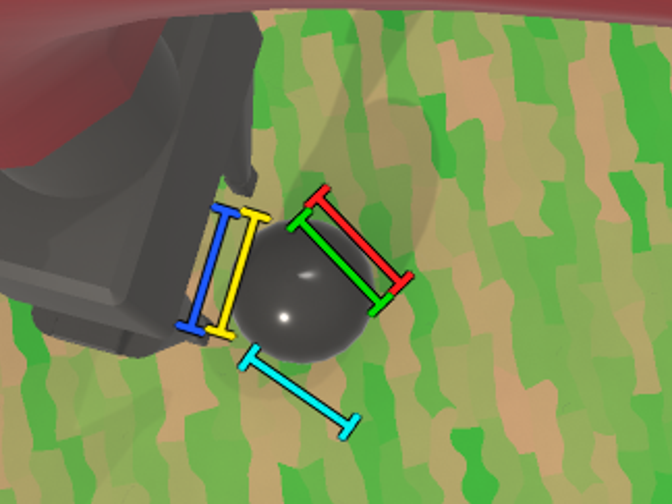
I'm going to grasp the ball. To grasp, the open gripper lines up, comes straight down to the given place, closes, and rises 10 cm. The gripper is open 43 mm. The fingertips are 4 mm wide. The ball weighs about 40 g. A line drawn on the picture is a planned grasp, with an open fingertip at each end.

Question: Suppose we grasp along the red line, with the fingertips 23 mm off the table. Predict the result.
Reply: A finger catches its edge, and pushes it aside.
